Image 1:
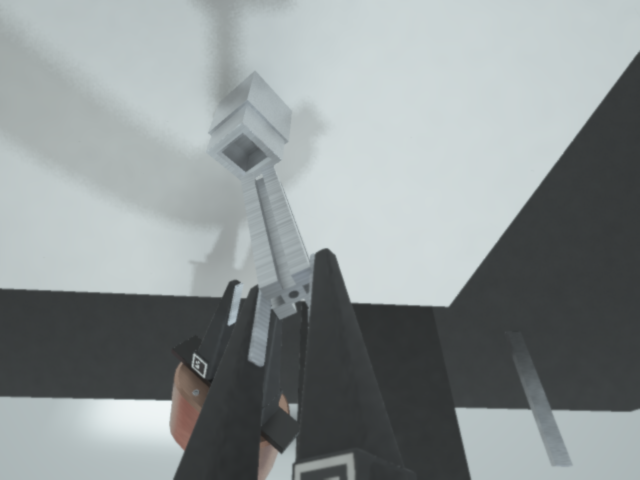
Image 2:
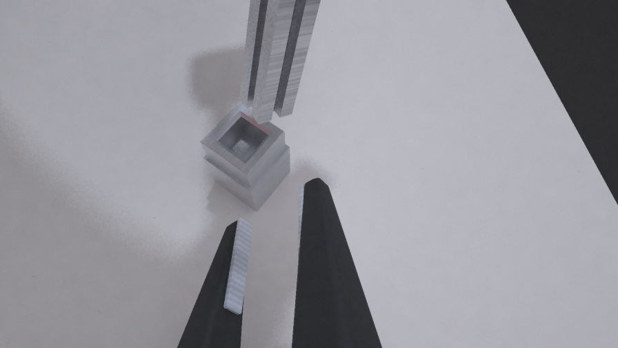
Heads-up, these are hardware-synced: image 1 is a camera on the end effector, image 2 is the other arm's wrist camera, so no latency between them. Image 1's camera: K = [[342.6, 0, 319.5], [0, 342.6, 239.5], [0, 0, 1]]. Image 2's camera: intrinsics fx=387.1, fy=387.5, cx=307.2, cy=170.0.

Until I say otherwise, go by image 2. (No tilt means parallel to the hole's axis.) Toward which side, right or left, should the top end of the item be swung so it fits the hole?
left
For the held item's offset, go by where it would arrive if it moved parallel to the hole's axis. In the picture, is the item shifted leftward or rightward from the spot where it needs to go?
It's shifted rightward.
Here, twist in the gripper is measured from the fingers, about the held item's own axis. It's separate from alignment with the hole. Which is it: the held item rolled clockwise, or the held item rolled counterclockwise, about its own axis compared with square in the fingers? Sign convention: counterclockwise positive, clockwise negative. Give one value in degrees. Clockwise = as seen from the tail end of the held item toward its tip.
-21.0
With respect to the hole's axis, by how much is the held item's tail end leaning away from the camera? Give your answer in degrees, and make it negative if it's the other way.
+14.4
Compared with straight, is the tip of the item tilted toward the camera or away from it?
The tip is tilted 14.4° toward the camera.
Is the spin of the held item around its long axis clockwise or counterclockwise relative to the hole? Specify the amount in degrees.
21.3° clockwise
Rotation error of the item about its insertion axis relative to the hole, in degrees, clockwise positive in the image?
+21.3
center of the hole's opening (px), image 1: (244,156)
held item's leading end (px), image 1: (263,184)
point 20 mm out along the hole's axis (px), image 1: (239,177)
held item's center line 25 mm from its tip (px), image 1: (269,206)
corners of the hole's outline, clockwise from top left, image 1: (220,154), (243,136), (267,158), (245,174)
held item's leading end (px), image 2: (265,106)
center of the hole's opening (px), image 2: (242,136)
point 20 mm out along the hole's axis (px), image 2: (238,118)
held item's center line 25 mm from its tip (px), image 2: (272,66)
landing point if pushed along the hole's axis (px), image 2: (268,131)
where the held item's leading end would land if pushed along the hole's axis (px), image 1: (268,157)
